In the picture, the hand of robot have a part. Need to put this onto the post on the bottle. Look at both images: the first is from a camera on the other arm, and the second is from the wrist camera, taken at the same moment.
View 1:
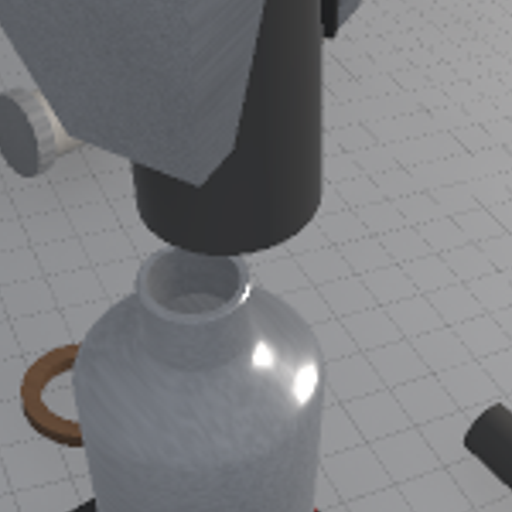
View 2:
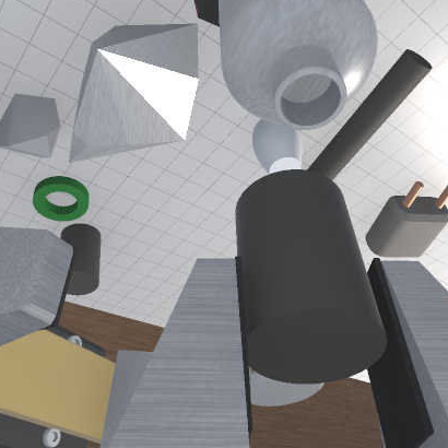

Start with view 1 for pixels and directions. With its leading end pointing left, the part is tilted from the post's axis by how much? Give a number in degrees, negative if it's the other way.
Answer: -1
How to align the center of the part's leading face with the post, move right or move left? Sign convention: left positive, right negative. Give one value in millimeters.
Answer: 5.0
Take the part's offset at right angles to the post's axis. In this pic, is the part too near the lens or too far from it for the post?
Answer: Too near
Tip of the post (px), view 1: (193, 279)
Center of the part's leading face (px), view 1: (228, 193)
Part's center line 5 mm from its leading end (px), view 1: (226, 159)
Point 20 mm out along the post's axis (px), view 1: (185, 167)
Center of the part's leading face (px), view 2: (289, 210)
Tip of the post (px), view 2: (310, 101)
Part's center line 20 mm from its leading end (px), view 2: (303, 292)
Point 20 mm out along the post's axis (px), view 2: (326, 157)
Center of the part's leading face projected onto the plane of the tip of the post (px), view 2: (276, 137)
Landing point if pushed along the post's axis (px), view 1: (232, 335)
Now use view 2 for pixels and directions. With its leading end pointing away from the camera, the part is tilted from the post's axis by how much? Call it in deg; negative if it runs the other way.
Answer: 1
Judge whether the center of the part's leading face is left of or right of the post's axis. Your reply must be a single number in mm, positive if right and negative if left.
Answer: -9.1
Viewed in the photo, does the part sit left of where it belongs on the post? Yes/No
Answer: Yes
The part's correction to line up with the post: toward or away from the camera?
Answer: Toward
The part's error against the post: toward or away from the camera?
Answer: Away
